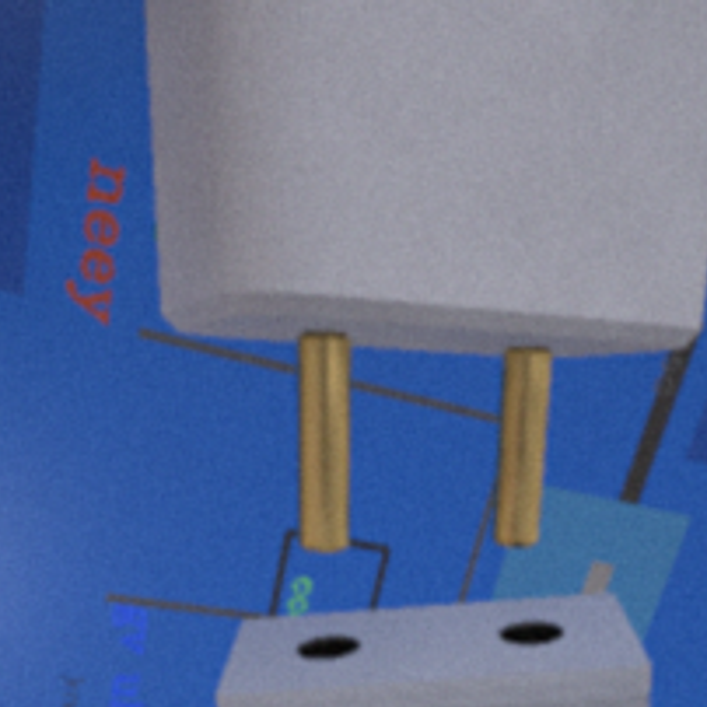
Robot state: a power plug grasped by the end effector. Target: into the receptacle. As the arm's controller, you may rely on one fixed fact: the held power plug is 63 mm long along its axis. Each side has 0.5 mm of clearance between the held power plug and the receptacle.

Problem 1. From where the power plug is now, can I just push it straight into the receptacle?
Not yet. Tilt the power plug's back end 6° left and 10° towards the camera, pivoting on its tip. Turn it 26° clockwise, as seen from its back end. Then slide it straight in.
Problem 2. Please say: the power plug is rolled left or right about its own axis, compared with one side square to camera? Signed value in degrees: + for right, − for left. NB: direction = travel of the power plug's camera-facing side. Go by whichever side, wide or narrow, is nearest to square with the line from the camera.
+27
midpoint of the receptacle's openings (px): (429, 640)
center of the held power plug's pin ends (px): (423, 547)
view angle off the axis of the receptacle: 69°
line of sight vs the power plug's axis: 84°
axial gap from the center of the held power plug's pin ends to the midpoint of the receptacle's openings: 8.8 mm
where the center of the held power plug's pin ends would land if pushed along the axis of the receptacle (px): (429, 640)
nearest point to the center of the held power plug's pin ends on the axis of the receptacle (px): (423, 547)
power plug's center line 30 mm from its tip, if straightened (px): (397, 139)
